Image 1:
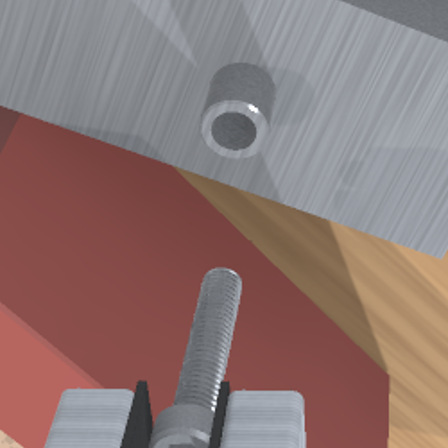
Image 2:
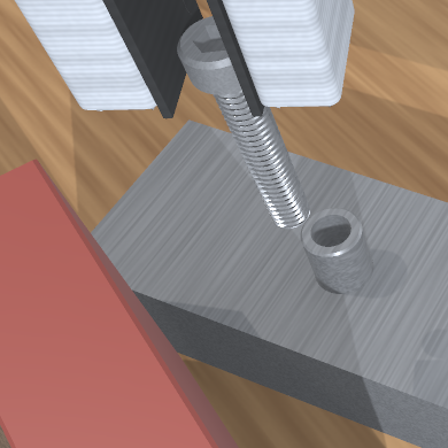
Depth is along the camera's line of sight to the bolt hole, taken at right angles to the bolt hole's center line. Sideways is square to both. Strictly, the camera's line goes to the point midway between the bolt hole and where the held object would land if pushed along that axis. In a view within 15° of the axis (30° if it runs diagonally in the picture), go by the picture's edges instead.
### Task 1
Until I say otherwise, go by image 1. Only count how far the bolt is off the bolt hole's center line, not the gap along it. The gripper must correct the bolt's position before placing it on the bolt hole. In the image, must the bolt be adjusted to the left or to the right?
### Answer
To the left
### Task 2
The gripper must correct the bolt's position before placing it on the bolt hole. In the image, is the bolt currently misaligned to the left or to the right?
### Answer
To the right
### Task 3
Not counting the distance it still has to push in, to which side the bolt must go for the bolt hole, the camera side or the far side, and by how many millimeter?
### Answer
To the camera side, 13 mm.
